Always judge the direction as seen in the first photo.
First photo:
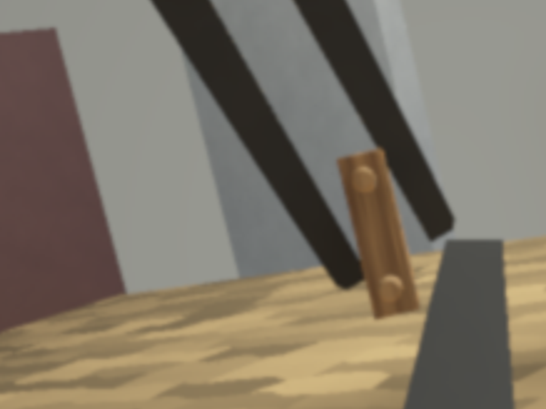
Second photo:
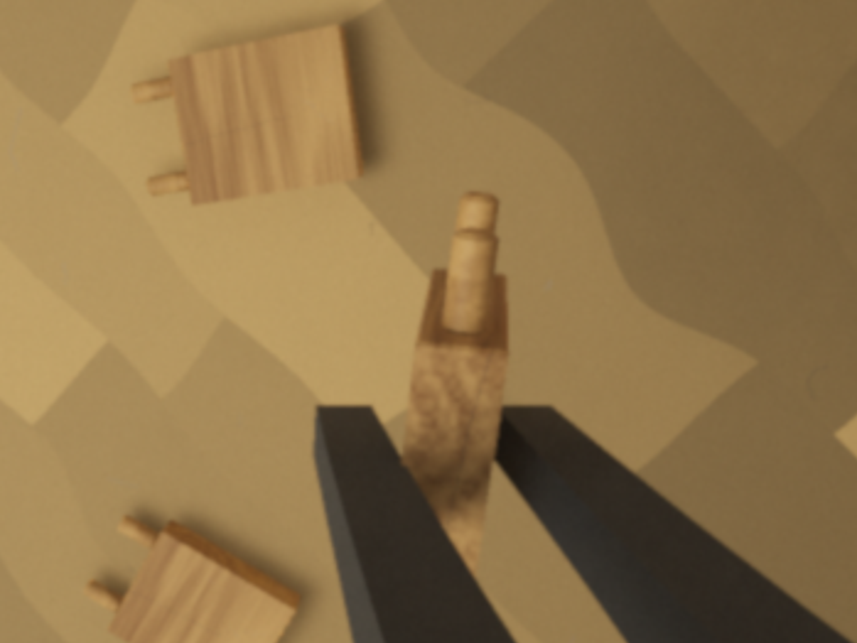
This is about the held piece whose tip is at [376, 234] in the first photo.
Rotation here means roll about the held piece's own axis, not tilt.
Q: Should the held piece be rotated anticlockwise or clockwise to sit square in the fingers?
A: Anticlockwise
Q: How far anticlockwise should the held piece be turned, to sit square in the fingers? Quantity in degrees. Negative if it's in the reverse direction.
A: 16
